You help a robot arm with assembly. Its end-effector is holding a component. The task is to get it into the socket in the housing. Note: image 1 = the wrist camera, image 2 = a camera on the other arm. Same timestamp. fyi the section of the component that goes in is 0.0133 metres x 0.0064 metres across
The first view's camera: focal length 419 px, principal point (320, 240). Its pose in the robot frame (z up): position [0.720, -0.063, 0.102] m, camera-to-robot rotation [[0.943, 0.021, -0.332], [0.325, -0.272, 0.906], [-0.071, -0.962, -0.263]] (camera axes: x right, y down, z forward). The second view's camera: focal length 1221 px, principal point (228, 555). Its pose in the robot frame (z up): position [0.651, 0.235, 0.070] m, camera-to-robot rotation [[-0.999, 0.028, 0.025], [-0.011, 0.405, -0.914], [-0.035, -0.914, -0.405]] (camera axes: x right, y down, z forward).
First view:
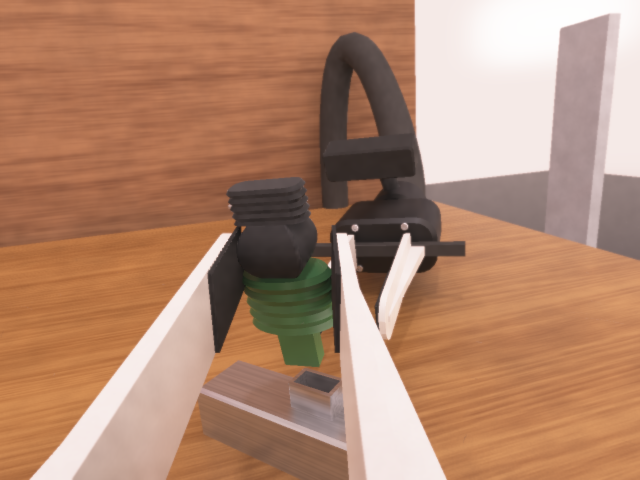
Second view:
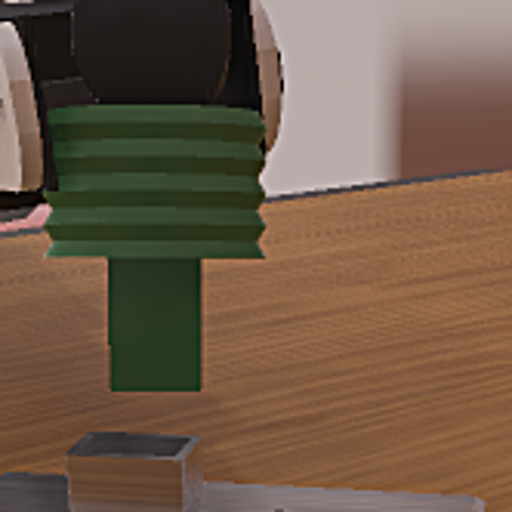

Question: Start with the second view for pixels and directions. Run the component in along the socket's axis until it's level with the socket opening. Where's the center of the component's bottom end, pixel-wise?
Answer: (159, 443)
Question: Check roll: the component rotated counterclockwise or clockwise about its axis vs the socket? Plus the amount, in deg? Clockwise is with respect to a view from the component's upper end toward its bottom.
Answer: Counterclockwise, 15°
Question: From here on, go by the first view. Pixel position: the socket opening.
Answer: (316, 381)
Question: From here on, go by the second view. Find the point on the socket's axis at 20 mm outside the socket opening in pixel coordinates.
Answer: (125, 312)
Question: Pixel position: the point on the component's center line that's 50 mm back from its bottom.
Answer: (153, 24)
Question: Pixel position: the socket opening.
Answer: (134, 445)
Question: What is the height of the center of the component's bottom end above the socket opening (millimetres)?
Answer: 8.4 mm
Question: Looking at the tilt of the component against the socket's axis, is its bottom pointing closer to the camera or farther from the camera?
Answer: Closer
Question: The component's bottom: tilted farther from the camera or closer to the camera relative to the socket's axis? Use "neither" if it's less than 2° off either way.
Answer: Closer
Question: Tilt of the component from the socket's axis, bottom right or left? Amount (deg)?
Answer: Left, 3°
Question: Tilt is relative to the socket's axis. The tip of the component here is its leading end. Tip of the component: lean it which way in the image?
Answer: Right
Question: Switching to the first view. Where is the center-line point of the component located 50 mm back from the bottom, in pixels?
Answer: (276, 237)
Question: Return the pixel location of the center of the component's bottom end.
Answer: (305, 360)
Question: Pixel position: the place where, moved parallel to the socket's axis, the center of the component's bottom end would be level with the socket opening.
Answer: (306, 380)
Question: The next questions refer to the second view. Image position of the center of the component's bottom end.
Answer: (156, 389)
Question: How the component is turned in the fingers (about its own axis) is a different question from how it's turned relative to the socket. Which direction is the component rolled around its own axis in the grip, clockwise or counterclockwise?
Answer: Clockwise
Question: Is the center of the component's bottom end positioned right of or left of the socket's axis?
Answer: Right
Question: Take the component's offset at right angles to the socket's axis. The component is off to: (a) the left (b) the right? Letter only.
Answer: b
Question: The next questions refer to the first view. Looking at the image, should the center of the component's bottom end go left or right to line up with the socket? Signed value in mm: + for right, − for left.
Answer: 3.6
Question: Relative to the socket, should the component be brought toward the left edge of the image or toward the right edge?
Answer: It should be brought toward the right edge.
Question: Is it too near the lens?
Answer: No
